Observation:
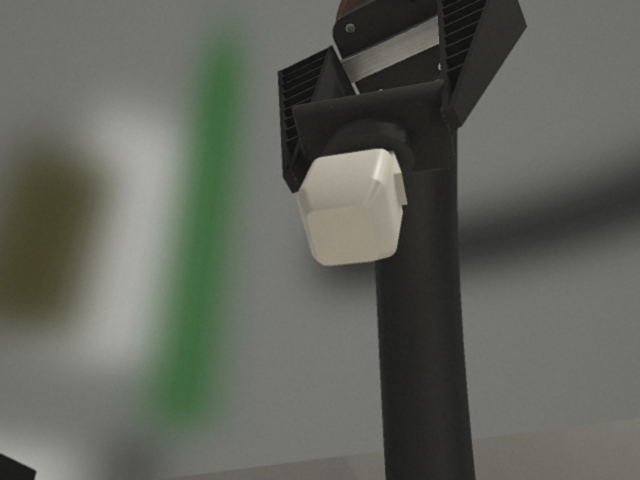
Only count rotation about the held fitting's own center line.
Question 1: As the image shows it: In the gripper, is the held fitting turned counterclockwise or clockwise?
Clockwise
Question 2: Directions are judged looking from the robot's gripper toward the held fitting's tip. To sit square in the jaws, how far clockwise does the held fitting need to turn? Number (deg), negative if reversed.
13.9
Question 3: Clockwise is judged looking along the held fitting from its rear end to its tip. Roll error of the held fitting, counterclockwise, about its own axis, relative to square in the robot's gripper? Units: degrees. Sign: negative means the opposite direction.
13.9
